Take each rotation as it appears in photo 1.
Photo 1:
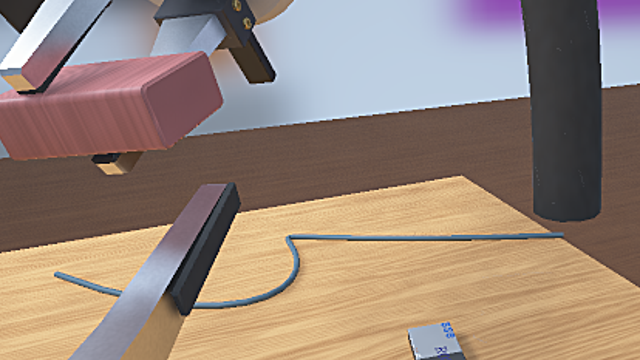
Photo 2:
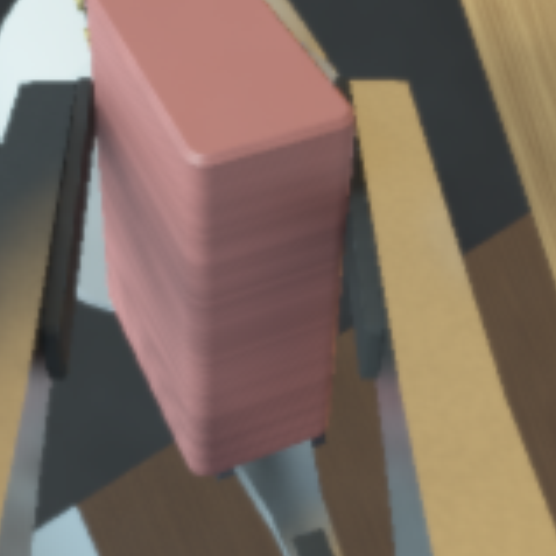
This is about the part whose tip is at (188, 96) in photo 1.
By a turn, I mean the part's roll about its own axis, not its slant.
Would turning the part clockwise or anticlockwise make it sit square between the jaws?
anticlockwise
